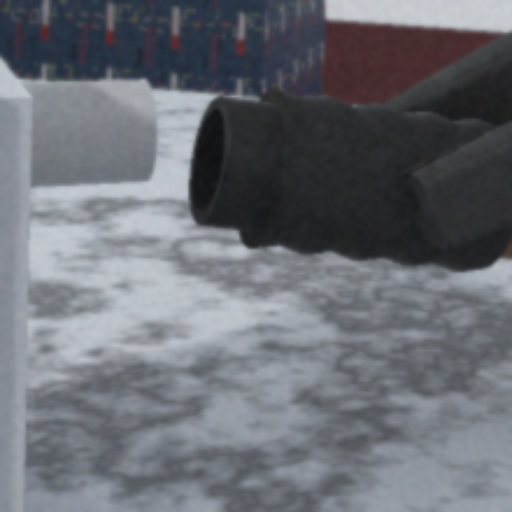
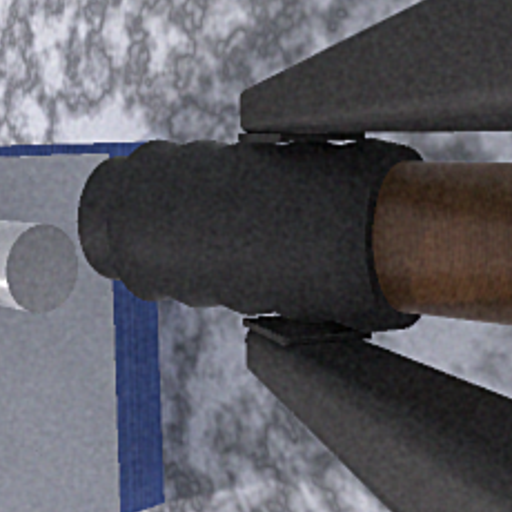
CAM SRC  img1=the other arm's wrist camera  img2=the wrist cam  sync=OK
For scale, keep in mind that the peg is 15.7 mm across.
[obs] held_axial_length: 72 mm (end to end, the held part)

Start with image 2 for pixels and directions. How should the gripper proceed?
Tilt the held part's back end 10° towards the camera, pivoting on its leading end. Move the held part 1.02 cm down in the image and 0.57 cm towards the camera. Then slide it straight on.
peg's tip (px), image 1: (145, 130)
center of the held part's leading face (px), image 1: (208, 160)
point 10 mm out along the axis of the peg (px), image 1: (209, 128)
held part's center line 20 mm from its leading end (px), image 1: (323, 175)
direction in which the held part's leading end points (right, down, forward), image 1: [-0.89, -0.18, -0.42]
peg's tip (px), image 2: (43, 268)
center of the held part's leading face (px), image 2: (117, 217)
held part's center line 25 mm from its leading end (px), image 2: (241, 225)
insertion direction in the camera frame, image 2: [-0.61, 0.07, 0.79]
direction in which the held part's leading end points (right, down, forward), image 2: [-0.75, 0.05, 0.66]
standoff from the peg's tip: 1.25 cm
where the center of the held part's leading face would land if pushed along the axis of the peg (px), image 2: (74, 214)
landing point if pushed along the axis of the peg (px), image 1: (131, 163)
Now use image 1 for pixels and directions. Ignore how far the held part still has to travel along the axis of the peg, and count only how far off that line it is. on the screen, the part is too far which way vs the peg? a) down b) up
a
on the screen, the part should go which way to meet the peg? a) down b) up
b
